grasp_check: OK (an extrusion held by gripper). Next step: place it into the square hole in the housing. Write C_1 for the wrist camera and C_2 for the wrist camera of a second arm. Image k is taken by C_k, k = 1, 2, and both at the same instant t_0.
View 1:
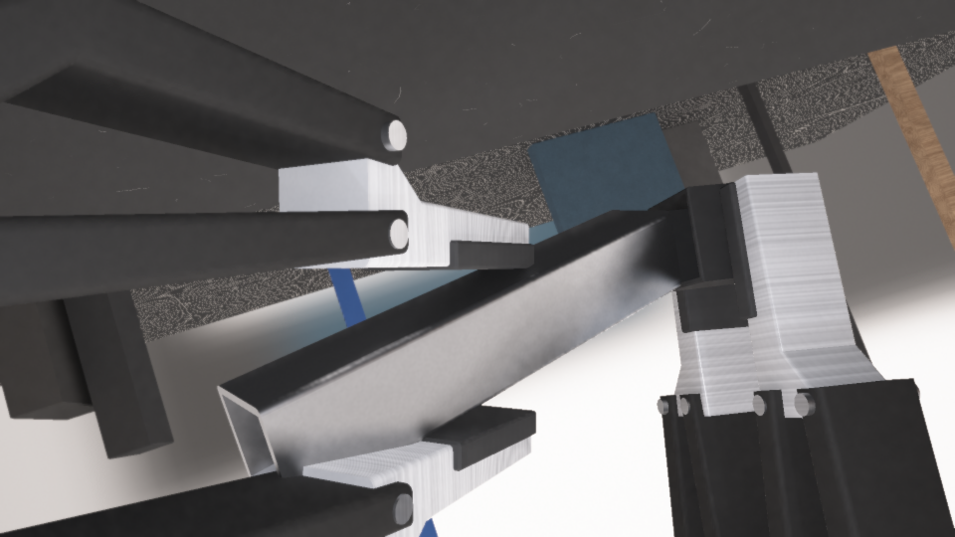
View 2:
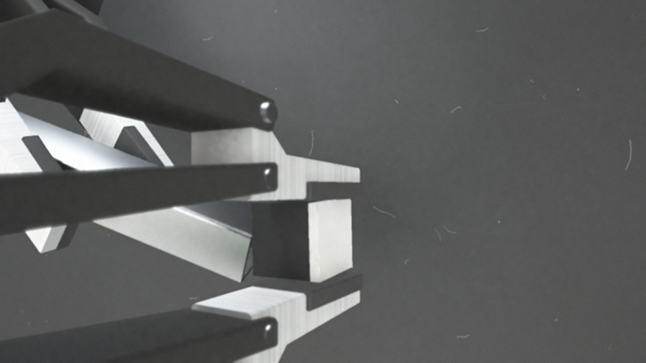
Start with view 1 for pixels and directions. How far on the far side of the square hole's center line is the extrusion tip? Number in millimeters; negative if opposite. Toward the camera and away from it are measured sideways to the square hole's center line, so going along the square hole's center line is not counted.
4.2
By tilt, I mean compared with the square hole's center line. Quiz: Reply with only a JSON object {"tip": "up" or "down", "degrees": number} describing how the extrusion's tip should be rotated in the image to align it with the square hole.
{"tip": "down", "degrees": 14}
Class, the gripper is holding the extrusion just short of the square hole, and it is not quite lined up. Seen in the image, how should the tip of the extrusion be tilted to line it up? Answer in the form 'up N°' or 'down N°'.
down 14°
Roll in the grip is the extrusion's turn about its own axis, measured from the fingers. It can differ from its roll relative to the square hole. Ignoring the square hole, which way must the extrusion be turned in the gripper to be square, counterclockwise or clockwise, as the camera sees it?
It must be turned counterclockwise in the gripper.
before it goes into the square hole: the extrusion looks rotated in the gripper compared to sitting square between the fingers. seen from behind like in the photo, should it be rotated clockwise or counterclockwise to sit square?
counterclockwise
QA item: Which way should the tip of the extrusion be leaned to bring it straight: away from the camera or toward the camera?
The tip should be leaned 25° toward the camera.
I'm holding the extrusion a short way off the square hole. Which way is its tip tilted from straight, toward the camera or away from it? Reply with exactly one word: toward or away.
away
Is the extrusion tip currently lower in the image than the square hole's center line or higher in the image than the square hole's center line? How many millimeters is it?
lower, 0.4 mm
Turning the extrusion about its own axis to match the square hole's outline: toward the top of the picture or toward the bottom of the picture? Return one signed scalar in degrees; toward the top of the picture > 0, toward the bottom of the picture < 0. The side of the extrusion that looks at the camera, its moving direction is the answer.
19
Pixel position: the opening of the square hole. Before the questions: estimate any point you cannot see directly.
[673, 242]
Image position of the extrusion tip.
[643, 247]
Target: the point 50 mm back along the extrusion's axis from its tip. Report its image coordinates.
[501, 321]
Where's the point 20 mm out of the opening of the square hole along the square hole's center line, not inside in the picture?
[598, 251]
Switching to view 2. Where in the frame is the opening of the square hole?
[271, 234]
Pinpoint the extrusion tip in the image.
[257, 245]
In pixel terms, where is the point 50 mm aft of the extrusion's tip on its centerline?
[129, 194]
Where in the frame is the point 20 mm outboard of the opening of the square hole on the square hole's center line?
[224, 231]
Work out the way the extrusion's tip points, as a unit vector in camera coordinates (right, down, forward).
[0.93, 0.35, -0.13]
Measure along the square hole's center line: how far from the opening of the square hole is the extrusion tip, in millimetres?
6.0 mm
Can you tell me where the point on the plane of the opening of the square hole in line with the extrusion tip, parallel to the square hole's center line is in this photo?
[272, 246]
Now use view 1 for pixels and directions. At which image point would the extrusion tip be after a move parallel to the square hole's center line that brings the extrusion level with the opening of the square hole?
[665, 245]
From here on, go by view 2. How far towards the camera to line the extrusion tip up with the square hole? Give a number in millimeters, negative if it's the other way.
0.9
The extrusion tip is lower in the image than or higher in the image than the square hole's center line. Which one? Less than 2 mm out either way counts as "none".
lower
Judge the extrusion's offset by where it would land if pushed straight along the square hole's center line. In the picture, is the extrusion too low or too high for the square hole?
It's too low in the picture.
